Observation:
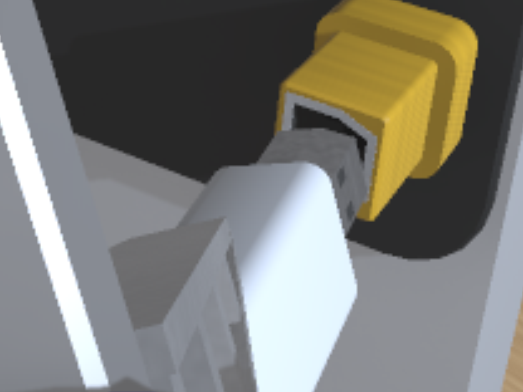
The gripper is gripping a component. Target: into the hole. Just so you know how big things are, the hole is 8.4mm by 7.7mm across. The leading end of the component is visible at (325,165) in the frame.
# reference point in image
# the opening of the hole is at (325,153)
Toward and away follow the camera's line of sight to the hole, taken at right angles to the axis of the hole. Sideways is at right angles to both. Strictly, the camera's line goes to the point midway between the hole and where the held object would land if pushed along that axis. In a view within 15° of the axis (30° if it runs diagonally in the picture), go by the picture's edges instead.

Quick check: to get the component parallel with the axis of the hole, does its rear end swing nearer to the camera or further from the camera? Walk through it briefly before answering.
If it were straight, the component would be seen about 38° from end-on
It's seen about 34° from end-on
Its rear end leans 38 - 34 = 4° nearer to the camera, so its tip points further from the camera
Final answer: further

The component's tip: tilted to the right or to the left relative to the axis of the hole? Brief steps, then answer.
Tip at (325,165)
20 mm back along its center line: (255,285)
If it were straight, that would be at (223,279)
The difference has a component of 28.4 px to the right
At about 12.62 px/mm, that's 28.4 / 12.62 = 2.3 mm
Its rear end leans asin(2.3 / 20) = 7° that way, so its tip points to the left
Final answer: left

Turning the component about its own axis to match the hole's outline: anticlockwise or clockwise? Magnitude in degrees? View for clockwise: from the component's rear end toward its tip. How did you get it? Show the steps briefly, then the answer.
Across its tip, its midline runs from (288,167) to (362,163)
Matched to the hole, that would run from (287,155) to (362,176)
So it's rolled about 21° anticlockwise
Final answer: 21 degrees clockwise
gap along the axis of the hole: 2.1 mm
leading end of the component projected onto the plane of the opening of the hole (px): (334,155)
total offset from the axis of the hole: 0.8 mm
